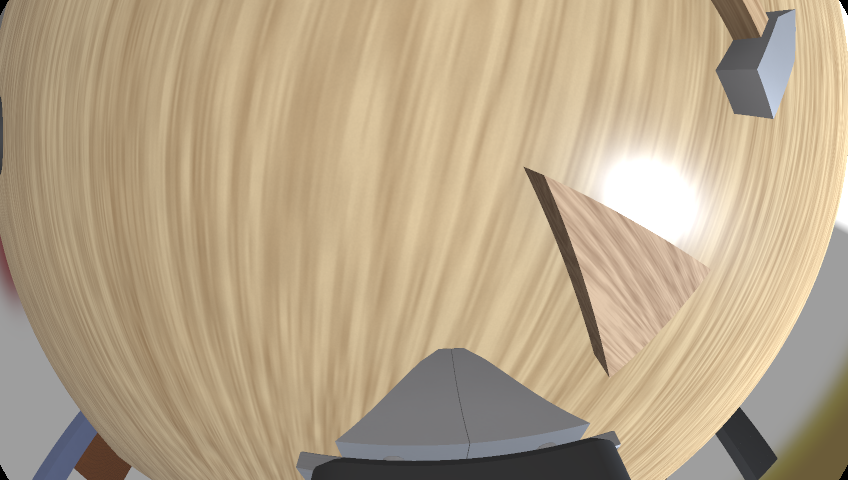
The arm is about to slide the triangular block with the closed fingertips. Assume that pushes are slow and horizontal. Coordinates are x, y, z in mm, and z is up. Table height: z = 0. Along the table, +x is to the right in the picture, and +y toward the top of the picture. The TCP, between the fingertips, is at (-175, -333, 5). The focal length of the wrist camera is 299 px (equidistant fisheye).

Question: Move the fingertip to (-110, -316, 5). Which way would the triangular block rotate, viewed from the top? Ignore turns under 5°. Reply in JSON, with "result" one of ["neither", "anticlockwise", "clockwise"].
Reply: {"result": "anticlockwise"}
